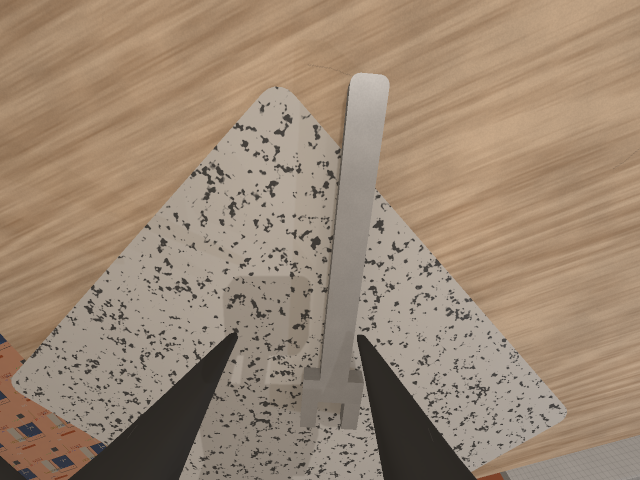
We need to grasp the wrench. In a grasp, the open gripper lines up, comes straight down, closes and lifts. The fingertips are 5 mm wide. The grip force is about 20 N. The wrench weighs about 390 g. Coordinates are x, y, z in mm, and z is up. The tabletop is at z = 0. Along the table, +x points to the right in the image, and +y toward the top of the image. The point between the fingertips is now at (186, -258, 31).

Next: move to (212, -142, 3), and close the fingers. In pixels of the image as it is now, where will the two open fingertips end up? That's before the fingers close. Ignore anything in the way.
(285, 103) and (412, 105)

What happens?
It swings in the fingers, since they grip too far from its center of mass.
